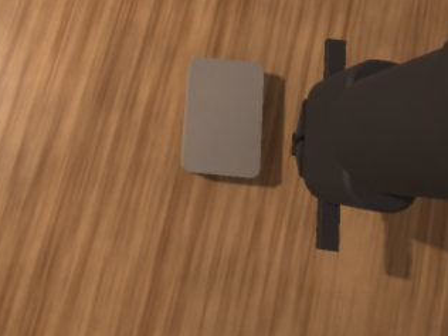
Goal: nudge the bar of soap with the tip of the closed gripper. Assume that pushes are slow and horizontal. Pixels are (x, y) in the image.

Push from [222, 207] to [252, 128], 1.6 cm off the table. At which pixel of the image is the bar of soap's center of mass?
[221, 117]

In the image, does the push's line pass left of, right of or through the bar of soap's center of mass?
Right of it

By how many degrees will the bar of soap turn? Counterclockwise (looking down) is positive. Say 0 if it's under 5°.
27
